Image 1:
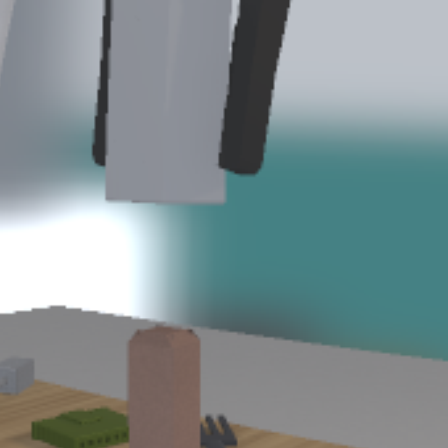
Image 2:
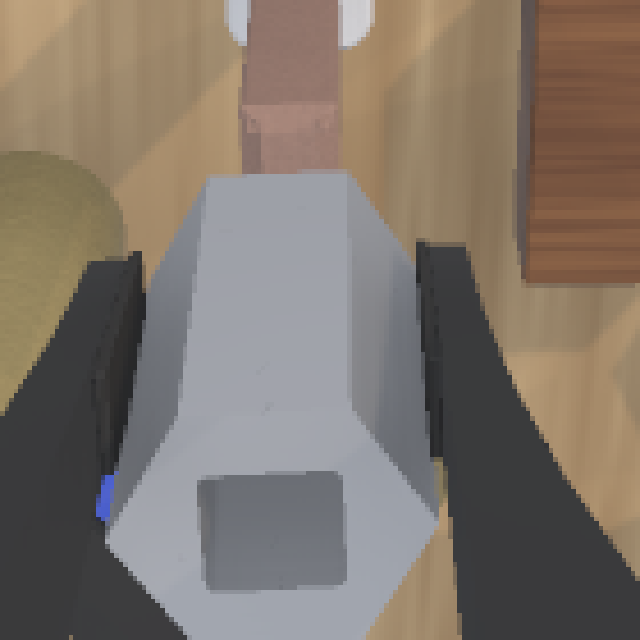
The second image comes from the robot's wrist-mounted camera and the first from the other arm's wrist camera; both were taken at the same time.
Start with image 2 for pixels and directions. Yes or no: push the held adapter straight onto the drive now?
Yes. It's lined up and straight, so push it straight on.

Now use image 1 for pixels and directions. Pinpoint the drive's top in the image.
[164, 329]

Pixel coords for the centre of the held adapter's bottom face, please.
[166, 200]

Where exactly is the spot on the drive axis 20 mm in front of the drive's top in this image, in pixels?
[166, 214]

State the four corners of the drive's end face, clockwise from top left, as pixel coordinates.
[133, 330], [158, 324], [195, 329], [171, 335]

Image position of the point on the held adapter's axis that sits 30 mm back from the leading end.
[172, 26]

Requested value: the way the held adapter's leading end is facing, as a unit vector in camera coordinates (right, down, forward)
[-0.03, 1.00, 0.05]

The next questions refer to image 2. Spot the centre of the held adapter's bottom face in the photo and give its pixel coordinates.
[284, 275]

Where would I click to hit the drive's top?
[290, 157]

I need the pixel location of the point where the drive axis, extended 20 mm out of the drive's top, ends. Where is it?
[285, 261]

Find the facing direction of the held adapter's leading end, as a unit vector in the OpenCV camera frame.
[-0.09, -0.44, 0.89]

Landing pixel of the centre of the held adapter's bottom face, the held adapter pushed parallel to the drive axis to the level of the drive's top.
[290, 157]

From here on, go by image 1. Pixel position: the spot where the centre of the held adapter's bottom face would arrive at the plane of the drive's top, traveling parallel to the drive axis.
[164, 329]
